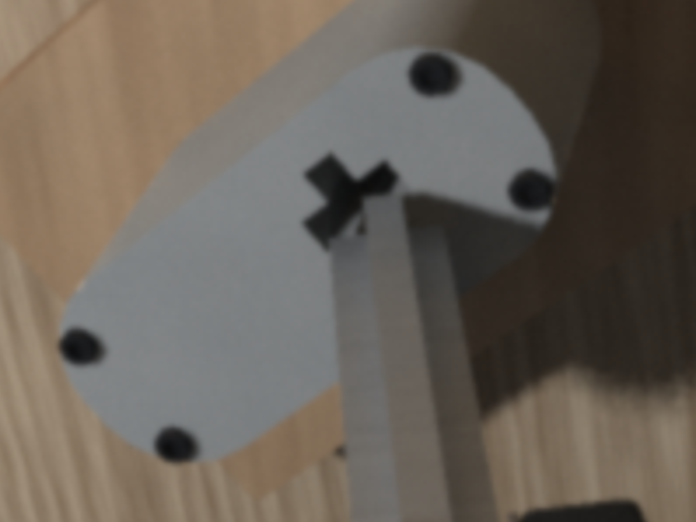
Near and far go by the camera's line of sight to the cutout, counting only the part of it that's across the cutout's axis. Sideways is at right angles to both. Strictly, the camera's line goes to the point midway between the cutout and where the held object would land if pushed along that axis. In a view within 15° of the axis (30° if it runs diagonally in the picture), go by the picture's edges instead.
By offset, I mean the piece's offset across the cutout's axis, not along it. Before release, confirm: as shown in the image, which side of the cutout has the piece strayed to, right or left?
Right
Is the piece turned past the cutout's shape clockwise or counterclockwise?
clockwise
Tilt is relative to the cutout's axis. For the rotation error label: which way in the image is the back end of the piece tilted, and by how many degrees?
Right, 12°
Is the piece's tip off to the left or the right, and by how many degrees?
The left, 12°
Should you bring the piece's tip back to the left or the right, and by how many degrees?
The right, 12°
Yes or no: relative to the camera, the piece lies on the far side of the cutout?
Yes
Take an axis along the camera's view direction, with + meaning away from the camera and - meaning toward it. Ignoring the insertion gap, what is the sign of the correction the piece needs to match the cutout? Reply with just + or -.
-
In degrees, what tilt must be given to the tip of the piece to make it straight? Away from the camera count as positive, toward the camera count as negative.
-8°
